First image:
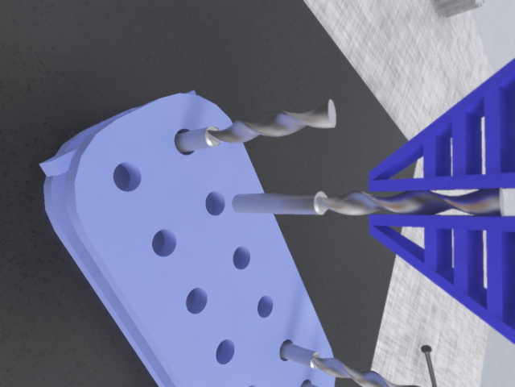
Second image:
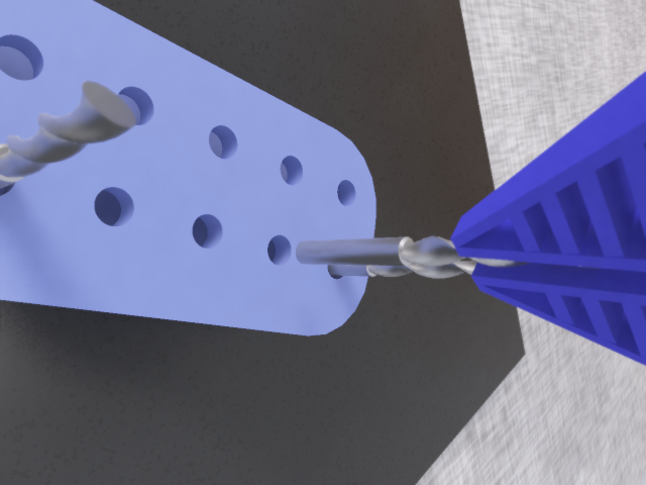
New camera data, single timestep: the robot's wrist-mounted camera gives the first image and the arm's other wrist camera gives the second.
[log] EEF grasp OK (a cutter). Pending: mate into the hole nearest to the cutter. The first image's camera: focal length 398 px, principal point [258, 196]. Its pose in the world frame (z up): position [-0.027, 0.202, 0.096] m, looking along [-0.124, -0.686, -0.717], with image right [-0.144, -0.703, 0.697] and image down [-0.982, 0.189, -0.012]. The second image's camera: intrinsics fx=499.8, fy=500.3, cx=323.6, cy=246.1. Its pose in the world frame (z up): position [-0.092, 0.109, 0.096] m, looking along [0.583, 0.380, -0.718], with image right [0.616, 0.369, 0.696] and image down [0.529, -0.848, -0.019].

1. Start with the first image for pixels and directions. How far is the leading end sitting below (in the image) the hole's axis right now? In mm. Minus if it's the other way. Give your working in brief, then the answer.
Leading end at [237, 203], hole at [215, 203]
Gap along the axis ≈ 7.5 mm
Pushed straight in, it lands at [217, 203]
Its miss has a component of 0.1 px down in the image
Scale that way ≈ 4.07 px/mm
Offset = 0.1 / 4.07 = 0.0 mm
=> 0.0
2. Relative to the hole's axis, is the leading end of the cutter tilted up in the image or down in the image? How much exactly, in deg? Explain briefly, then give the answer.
Leading end at [237, 203]
50 mm back along its center line: [467, 202]
If it were straight, that would be at [467, 203]
The difference has a component of 1.4 px up in the image
At about 6.98 px/mm, that's 1.4 / 6.98 = 0.2 mm
Its tail end leans asin(0.2 / 50) = 0° that way
=> 0°
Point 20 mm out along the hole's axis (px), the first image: [274, 203]
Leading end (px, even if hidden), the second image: [302, 252]
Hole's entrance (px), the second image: [279, 250]
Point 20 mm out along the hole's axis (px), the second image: [353, 248]
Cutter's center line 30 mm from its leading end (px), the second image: [441, 251]
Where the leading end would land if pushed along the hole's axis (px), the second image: [277, 252]
